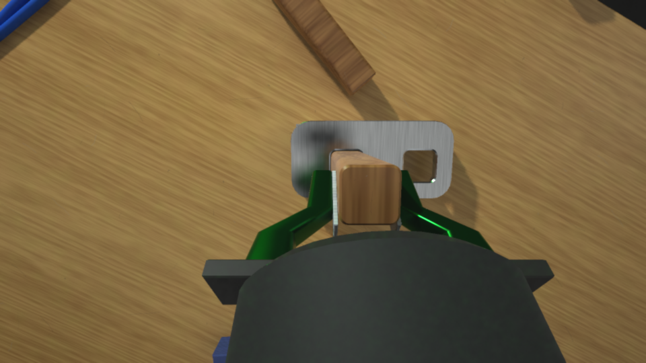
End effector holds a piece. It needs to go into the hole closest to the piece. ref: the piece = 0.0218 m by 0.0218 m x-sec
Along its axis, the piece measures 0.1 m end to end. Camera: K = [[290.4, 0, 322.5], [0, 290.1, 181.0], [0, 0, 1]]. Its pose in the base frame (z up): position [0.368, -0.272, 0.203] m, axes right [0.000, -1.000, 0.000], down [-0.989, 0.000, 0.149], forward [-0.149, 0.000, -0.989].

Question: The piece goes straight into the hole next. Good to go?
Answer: Yes. It's lined up and straight, so slide it straight in.
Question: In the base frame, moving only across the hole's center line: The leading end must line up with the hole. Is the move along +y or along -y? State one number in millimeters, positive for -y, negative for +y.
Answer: 0
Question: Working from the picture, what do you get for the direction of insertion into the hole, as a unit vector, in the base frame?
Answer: [0.00, 0.00, -1.00]
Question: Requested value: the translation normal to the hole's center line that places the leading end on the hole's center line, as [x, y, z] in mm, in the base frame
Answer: [0.1, -0.1, 0.0]
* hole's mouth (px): [346, 166]
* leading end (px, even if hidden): [346, 167]
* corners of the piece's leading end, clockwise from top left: [332, 152], [361, 152], [361, 181], [332, 181]
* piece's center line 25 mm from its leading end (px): [350, 171]
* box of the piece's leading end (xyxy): [332, 152, 361, 181]
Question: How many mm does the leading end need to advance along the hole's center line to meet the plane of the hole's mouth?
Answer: Can't tell exactly from nearly end-on: roughly 0 to 21 mm. A side view would help.
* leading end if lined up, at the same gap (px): [347, 166]
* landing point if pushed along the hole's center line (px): [346, 166]
